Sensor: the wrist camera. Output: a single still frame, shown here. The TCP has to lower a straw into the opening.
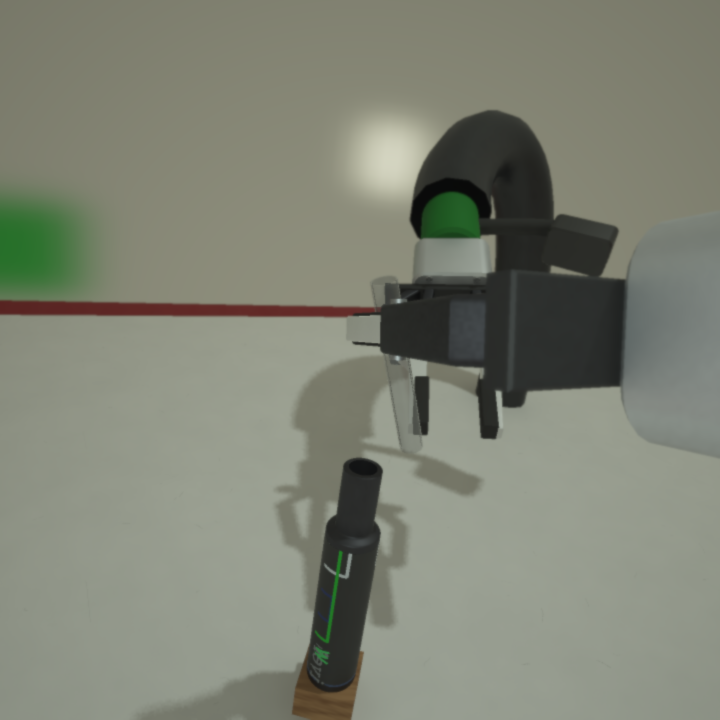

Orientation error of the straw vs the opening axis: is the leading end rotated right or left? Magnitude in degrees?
Right, 17°

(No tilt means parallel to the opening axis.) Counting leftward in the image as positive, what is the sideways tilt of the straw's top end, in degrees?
17°

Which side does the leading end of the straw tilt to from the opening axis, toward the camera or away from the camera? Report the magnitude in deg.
Away, 12°

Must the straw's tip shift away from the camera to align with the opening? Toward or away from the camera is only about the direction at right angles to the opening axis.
No

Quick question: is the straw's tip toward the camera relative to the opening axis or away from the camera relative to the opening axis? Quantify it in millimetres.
Away, 6 mm

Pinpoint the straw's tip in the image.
(411, 446)

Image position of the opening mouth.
(363, 467)

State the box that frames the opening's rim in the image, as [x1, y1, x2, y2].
[348, 459, 377, 475]

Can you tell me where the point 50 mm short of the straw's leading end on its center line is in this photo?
(395, 349)

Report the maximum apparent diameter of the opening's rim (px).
29 px

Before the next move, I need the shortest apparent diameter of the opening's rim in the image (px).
15 px

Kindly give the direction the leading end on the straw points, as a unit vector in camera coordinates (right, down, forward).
[0.18, 0.87, 0.46]

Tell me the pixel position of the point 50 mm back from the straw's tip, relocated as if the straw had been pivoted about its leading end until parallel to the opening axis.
(431, 341)

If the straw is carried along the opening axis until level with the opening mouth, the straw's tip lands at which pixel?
(406, 469)

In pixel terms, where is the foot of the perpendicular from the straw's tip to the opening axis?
(367, 443)

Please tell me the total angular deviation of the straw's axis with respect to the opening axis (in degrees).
20°
